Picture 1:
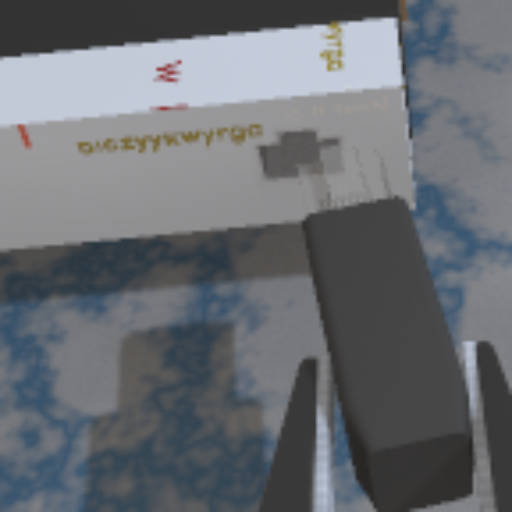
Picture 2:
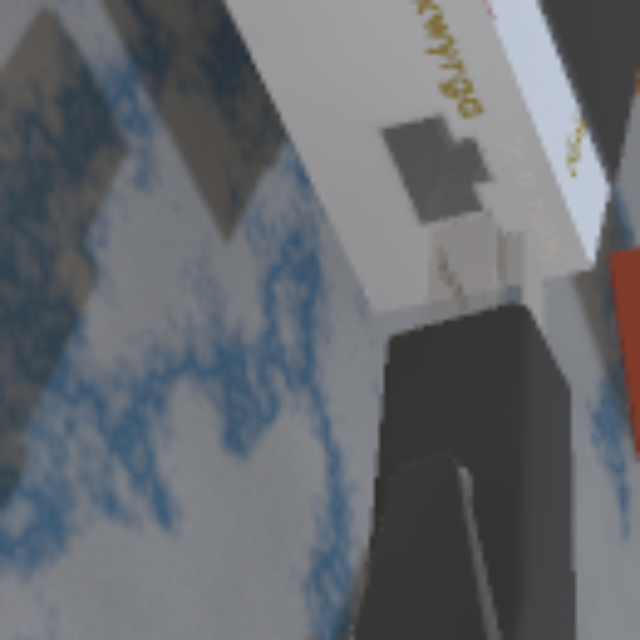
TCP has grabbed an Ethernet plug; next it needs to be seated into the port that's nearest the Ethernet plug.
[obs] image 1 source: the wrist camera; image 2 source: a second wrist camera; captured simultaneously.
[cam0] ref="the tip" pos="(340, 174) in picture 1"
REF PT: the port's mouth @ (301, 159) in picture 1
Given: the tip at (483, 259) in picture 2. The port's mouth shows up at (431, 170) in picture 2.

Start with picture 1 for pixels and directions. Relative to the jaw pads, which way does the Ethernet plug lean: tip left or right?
left
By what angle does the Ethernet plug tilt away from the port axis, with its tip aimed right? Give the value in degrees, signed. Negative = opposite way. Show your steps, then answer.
Tip at (340, 174)
50 mm back along its center line: (413, 445)
If it were straight, that would be at (349, 481)
The difference has a component of 63.2 px right
At about 8.85 px/mm, that's 63.2 / 8.85 = 7.1 mm
Its back end leans asin(7.1 / 50) = 8° that way, so its tip points left
=> -8
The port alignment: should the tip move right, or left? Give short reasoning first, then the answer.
Tip at (340, 174), port at (301, 159)
Gap along the axis ≈ 9.5 mm
Pushed straight in, it lands at (339, 129)
Its miss has a component of 38.1 px right
Scale that way ≈ 6.73 px/mm
Offset = 38.1 / 6.73 = 5.7 mm
=> left
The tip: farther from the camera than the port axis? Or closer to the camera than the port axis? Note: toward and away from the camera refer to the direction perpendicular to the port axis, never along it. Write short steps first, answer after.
Picture 1: tip at (340, 174), port at (301, 159)
Picture 2: tip at (483, 259), port at (431, 170)
Let g be the gap along the axis, d the offset away from picture 1's camera, and s the offset to the right in picture 1
s ≈ 5.7 mm
In picture 1 it looks 2.2 mm out along the axis: 0.69 g + 0.72 d - 0.01 s = 2.2
In picture 2 it looks 8.0 mm across the axis (right is positive): -0.86 d + 0.52 s = 8.0
Solving: g = 9.4 mm, d = -5.9 mm
=> closer
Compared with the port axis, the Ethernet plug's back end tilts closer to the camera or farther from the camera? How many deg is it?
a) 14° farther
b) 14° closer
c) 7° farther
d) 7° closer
d
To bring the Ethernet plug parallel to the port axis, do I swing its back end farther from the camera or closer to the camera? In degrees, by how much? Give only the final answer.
farther, 7°
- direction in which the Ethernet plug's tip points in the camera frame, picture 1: [-0.18, -0.58, 0.79]
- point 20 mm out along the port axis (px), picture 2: (392, 280)
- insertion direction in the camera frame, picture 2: [0.19, -0.56, 0.81]
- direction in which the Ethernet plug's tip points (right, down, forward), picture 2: [0.04, -0.65, 0.75]
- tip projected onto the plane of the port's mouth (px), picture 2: (498, 208)
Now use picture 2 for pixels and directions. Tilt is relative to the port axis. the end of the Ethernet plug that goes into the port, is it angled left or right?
left
